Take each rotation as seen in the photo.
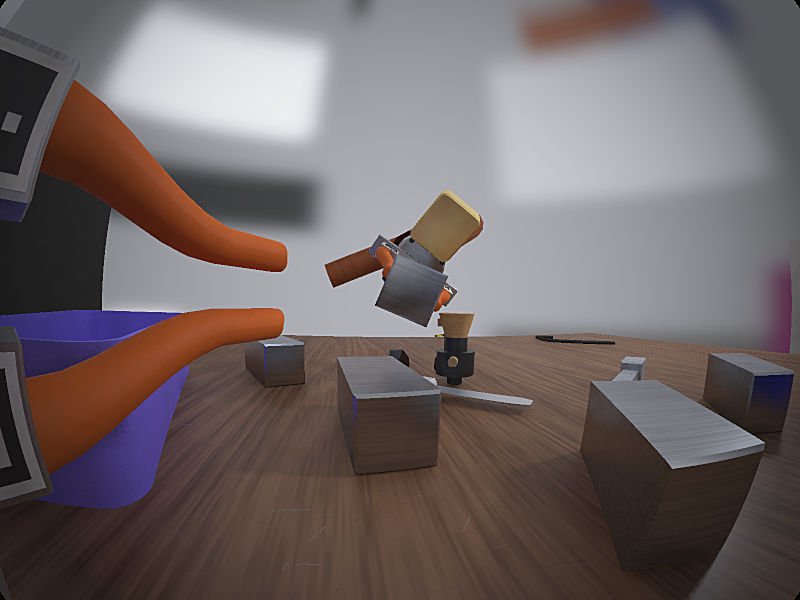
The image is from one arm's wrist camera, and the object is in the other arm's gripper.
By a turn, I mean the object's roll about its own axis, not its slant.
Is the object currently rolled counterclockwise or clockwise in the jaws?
Counterclockwise
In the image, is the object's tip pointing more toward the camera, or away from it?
Toward
